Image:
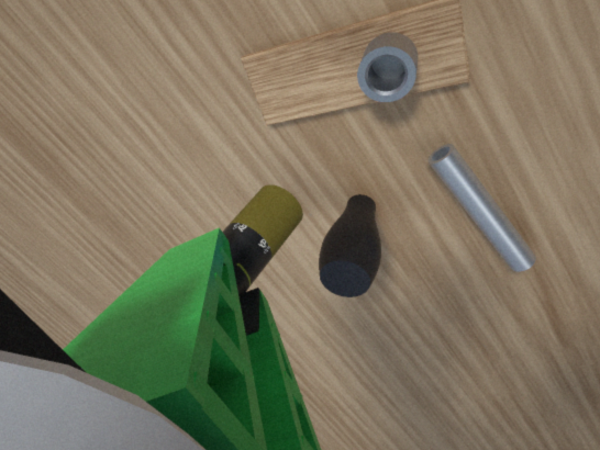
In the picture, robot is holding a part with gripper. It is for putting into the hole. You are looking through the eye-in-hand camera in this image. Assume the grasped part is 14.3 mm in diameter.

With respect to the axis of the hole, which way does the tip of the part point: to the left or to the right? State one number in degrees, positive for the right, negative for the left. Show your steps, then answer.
Tip at (281, 204)
20 mm back along its center line: (240, 253)
If it were straight, that would be at (260, 252)
The difference has a component of 19.8 px to the left
At about 3.98 px/mm, that's 19.8 / 3.98 = 5.0 mm
Its rear end leans asin(5.0 / 20) = 14° that way, so its tip points to the right
Answer: 14
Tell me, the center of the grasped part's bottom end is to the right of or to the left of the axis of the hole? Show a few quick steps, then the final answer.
Tip at (281, 204), hole at (386, 75)
Gap along the axis ≈ 89.9 mm
Pushed straight in, it lands at (337, 78)
Its miss has a component of 44.9 px to the left
Scale that way ≈ 2.43 px/mm
Offset = 44.9 / 2.43 = 18.5 mm
Answer: Left
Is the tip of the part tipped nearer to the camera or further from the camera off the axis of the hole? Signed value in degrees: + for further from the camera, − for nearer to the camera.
-12
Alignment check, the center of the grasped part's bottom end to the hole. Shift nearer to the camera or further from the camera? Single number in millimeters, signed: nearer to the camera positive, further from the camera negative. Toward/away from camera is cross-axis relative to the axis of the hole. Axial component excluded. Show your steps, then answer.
Tip at (281, 204), hole at (386, 75)
Gap along the axis ≈ 89.9 mm
Pushed straight in, it lands at (337, 78)
Its miss has a component of 17.5 px further from the camera
Scale that way ≈ 2.37 px/mm
Offset = 17.5 / 2.37 = 7.4 mm
Answer: 7.4
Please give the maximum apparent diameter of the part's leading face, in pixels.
51
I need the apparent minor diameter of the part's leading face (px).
30
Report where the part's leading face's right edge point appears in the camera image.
(303, 217)
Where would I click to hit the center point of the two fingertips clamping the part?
(220, 276)
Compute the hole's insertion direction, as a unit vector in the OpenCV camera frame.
[0.28, -0.61, 0.74]
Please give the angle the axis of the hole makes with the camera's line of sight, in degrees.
22
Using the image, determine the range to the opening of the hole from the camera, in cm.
20.4 cm
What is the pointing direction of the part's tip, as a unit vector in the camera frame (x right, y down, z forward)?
[0.54, -0.64, 0.54]
